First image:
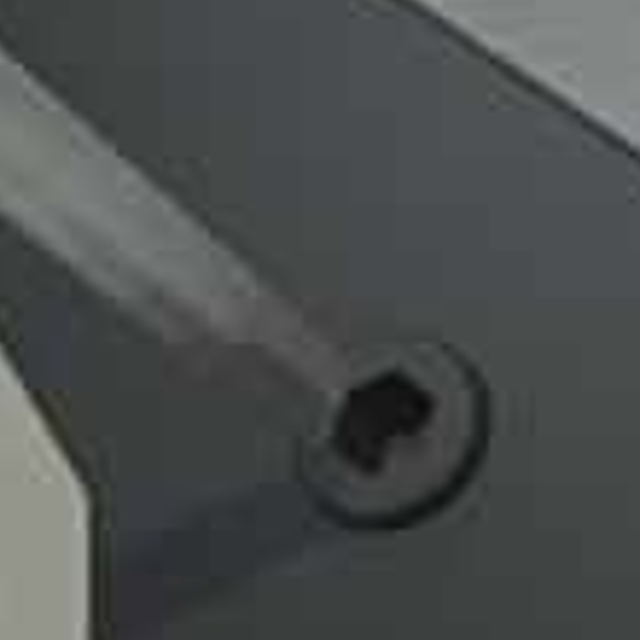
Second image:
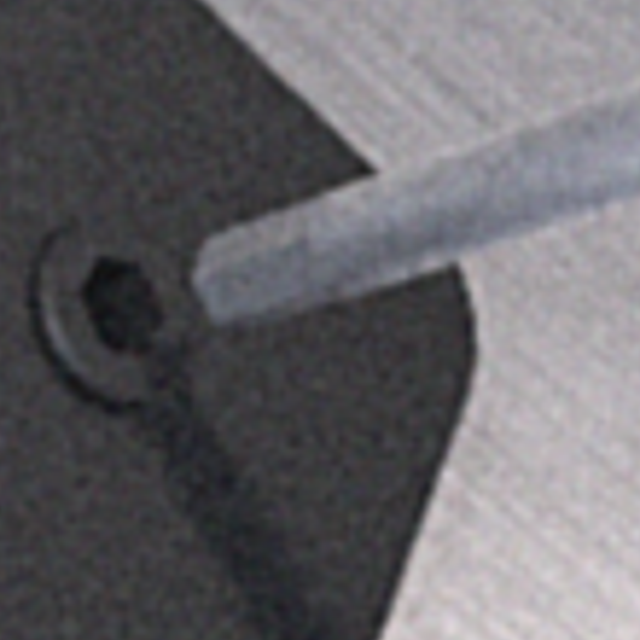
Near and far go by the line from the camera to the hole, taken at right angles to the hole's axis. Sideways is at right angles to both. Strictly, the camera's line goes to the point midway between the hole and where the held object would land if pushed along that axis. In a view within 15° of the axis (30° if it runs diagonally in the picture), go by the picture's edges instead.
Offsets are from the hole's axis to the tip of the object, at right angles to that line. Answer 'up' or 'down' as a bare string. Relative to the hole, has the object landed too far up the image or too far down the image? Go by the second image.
down
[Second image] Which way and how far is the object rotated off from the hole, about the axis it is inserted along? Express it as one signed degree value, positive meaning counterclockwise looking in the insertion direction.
+6°
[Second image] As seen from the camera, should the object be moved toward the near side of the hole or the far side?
near
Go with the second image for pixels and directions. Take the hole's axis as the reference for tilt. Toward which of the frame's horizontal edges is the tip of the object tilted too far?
Toward the top edge
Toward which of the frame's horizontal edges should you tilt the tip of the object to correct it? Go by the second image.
Toward the bottom edge
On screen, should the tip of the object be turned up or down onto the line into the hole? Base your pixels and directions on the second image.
down
